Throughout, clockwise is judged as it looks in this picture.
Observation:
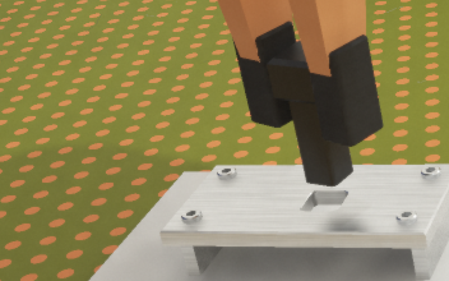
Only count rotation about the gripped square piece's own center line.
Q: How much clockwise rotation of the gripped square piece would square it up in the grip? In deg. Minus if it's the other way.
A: 9

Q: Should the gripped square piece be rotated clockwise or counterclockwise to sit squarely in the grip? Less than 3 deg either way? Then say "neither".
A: Clockwise
